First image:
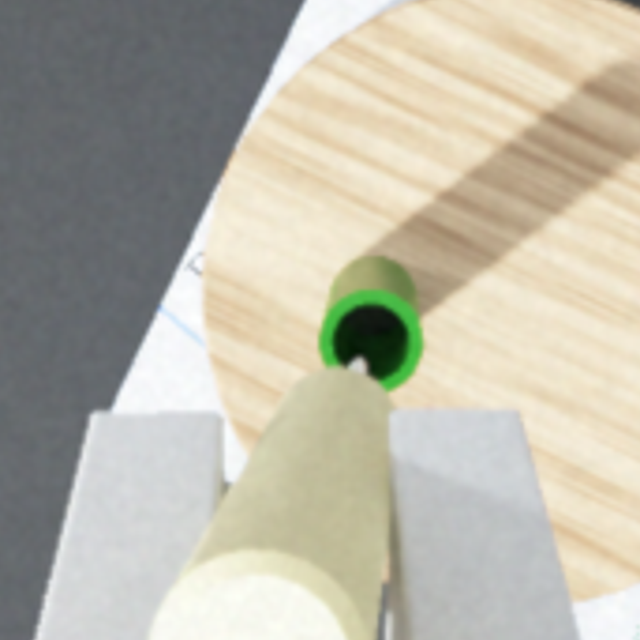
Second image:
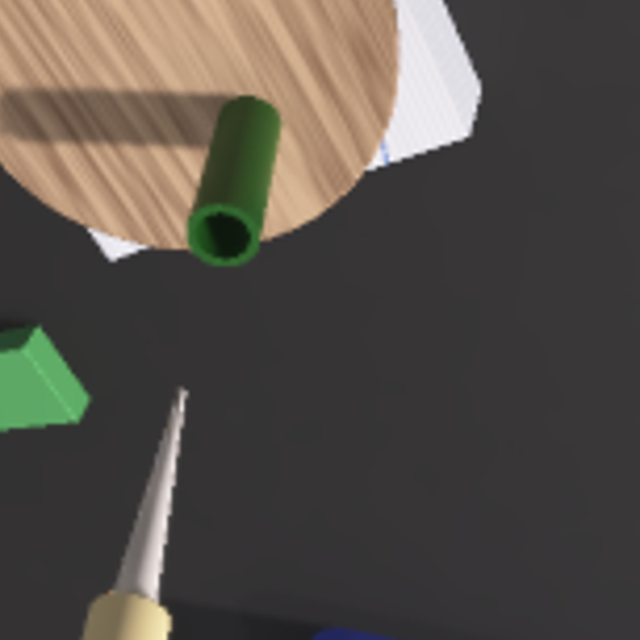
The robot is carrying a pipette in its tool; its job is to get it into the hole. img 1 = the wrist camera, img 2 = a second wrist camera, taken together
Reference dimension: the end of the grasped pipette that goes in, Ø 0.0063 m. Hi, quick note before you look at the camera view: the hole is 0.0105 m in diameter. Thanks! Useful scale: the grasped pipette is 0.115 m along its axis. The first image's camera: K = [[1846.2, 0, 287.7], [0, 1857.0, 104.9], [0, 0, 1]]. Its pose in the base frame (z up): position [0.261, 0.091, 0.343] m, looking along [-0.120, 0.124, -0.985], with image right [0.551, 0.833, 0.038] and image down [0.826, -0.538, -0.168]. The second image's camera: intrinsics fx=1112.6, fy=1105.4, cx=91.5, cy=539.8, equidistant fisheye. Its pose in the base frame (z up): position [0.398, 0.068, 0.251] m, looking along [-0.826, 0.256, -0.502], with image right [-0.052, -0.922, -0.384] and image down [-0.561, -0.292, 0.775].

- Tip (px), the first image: [358, 364]
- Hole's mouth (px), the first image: [371, 342]
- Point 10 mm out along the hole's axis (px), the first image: [370, 353]
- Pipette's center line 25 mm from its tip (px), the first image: [347, 398]
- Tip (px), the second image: [181, 391]
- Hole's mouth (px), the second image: [222, 236]
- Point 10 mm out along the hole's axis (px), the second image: [215, 266]
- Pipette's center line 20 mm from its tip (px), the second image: [160, 482]
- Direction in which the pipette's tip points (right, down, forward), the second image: [0.21, -0.78, 0.60]
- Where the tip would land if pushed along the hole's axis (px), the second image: [216, 250]
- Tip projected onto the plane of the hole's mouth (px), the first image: [362, 316]
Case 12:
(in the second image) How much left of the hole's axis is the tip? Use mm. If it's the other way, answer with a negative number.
0.5
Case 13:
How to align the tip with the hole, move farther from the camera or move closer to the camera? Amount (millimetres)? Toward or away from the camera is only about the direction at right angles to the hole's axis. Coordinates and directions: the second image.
3.6 mm closer
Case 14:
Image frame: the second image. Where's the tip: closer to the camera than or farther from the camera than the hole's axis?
Farther
